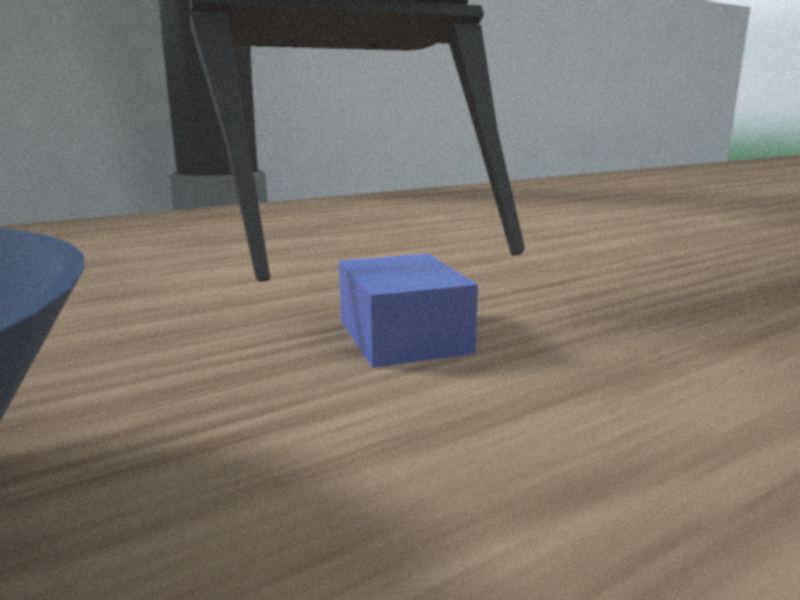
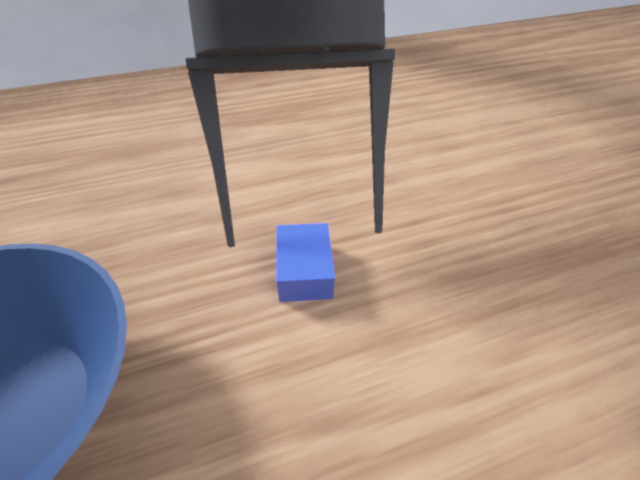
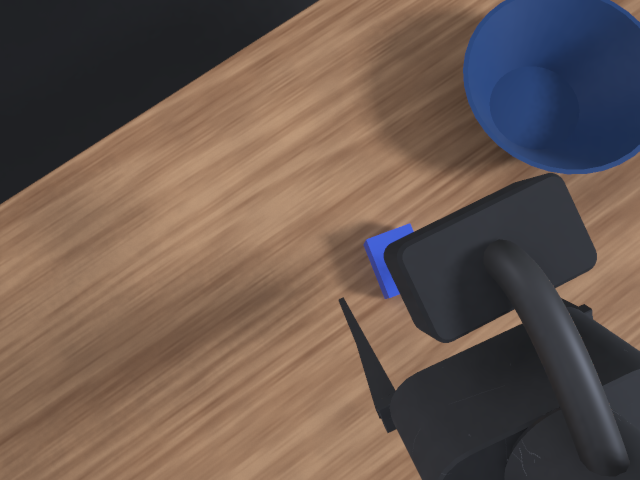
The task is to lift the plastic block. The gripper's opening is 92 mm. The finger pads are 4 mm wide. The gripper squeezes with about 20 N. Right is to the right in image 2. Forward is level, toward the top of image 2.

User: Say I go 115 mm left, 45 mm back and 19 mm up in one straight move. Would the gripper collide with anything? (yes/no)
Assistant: yes
